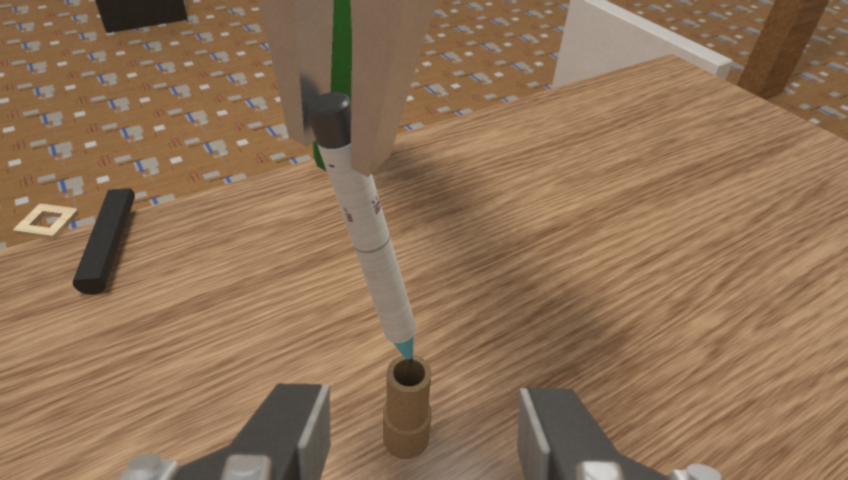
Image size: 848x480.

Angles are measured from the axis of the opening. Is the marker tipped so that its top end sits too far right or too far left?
left
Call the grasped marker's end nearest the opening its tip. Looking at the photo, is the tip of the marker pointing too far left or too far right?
It's pointing too far right.
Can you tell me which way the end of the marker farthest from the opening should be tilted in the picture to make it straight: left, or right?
Right
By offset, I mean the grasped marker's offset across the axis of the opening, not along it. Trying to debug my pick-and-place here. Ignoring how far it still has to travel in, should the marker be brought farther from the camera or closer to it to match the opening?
Closer
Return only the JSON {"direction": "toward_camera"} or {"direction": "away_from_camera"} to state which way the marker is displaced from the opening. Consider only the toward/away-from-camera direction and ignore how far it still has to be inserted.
{"direction": "away_from_camera"}
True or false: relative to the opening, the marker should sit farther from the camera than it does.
False
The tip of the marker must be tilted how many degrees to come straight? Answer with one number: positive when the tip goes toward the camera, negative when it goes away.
-2°
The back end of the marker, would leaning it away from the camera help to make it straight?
No
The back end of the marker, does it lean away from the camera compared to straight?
Yes
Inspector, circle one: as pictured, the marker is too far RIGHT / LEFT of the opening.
Right
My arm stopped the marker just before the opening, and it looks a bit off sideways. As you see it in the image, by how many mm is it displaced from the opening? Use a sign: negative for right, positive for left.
-0.8 mm
